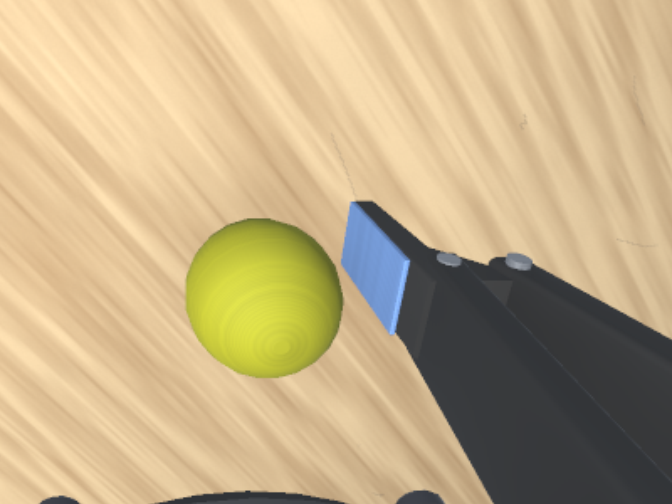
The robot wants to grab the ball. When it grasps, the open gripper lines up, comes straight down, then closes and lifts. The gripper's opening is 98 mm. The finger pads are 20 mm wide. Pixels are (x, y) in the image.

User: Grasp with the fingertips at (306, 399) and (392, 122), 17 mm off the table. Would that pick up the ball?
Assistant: No
